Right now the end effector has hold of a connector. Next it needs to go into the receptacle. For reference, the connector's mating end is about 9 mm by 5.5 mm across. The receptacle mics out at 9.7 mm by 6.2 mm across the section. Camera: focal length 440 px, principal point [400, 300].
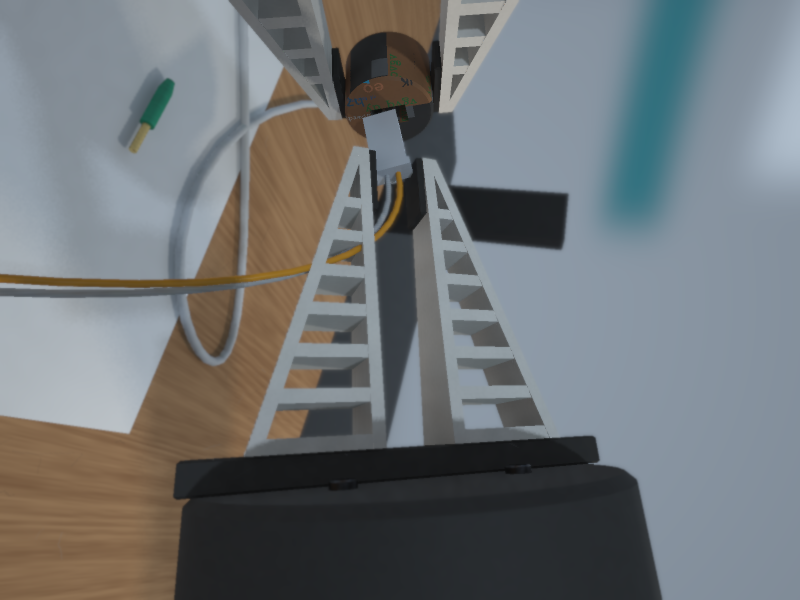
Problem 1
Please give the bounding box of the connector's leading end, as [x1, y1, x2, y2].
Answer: [362, 108, 398, 131]
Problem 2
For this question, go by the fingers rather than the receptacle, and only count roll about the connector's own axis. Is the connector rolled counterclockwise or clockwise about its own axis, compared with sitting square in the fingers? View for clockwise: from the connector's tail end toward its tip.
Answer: Counterclockwise
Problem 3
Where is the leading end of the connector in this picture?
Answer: [380, 119]
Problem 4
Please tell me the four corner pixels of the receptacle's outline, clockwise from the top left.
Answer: [369, 110], [404, 104], [408, 121], [375, 126]
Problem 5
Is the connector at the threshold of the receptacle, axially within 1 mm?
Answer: Yes
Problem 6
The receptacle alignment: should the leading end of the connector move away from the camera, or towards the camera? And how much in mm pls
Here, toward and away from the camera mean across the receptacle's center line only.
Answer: Towards, 0.5 mm
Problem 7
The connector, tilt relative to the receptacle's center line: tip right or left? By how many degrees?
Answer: Left, 9°
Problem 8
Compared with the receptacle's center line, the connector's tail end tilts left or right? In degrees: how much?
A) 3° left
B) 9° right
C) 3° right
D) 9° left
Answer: B
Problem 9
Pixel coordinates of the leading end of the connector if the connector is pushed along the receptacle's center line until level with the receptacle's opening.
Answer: [380, 117]
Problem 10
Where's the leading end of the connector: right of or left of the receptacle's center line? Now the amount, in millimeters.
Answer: Left, 2.4 mm
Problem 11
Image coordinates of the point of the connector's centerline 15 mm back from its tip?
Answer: [390, 164]
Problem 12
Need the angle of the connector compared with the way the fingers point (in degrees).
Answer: 8°
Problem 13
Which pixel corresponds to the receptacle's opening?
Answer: [389, 115]
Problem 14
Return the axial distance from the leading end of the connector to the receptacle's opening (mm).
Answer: 0.8 mm
